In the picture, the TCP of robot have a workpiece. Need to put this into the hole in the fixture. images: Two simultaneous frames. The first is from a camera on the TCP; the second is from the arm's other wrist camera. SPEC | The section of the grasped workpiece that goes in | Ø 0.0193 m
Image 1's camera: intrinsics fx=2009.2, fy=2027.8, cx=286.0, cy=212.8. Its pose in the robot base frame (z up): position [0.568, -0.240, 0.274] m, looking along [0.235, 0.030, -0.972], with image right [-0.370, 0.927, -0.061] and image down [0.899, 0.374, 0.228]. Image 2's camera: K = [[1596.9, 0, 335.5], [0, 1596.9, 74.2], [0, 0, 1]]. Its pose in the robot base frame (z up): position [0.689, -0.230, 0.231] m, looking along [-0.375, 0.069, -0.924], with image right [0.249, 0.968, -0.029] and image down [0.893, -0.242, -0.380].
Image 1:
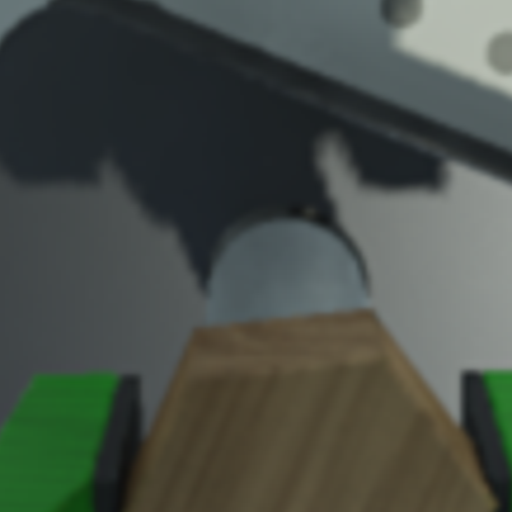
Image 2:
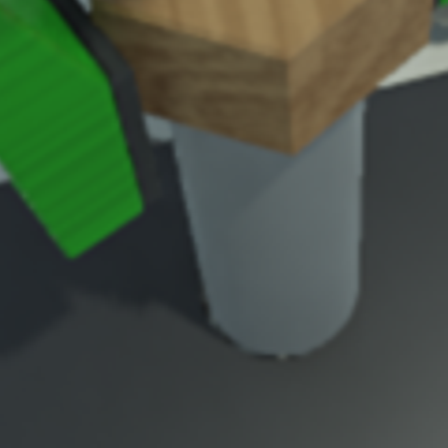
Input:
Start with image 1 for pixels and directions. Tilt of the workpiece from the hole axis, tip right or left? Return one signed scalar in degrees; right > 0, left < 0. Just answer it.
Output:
-4
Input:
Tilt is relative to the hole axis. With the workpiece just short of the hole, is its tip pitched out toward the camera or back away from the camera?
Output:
Back away from the camera
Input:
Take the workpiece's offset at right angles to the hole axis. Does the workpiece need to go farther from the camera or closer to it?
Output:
Closer to the camera, by 1.0 mm.
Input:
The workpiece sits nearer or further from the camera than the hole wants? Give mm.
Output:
Further, 1.0 mm.
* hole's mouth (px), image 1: (287, 285)
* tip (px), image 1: (286, 297)
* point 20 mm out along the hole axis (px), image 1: (276, 331)
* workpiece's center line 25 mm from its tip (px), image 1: (290, 345)
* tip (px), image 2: (281, 282)
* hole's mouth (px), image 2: (278, 280)
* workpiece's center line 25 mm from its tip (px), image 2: (274, 204)
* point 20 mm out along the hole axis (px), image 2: (267, 235)
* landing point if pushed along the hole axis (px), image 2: (282, 286)
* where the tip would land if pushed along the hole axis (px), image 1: (287, 293)
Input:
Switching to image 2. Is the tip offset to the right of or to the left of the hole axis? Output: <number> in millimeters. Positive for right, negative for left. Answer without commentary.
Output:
0.4
